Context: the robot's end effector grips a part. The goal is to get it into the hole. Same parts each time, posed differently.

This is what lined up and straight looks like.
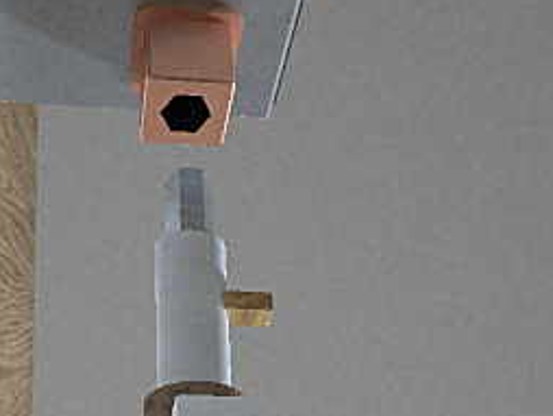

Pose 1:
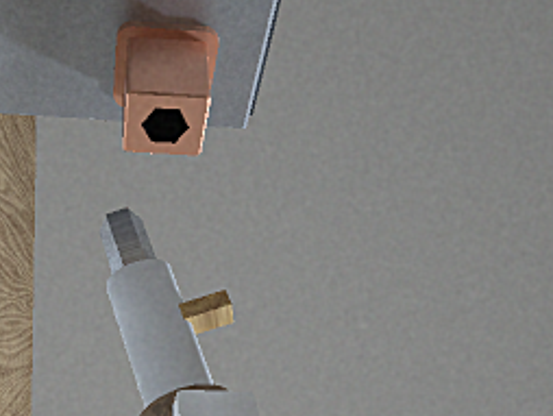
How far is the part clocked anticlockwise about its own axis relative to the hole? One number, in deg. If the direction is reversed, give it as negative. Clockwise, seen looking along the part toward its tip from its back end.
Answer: 13
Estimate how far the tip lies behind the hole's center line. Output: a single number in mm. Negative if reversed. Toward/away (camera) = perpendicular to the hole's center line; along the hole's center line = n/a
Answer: -0.1
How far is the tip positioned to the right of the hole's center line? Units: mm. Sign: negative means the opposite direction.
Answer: -8.2

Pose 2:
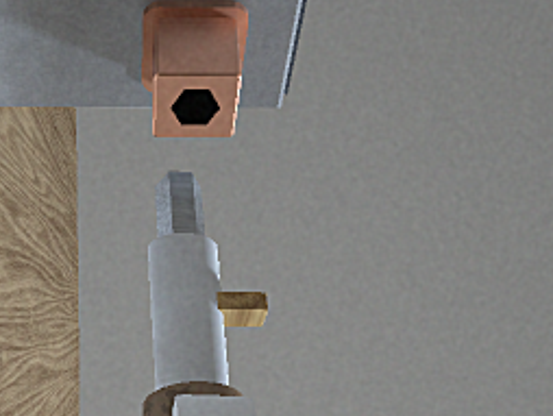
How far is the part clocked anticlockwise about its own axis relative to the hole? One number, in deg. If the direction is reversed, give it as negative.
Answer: -4
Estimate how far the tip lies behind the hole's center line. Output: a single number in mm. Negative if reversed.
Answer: -2.4
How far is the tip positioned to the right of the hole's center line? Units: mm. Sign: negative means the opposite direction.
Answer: -3.4
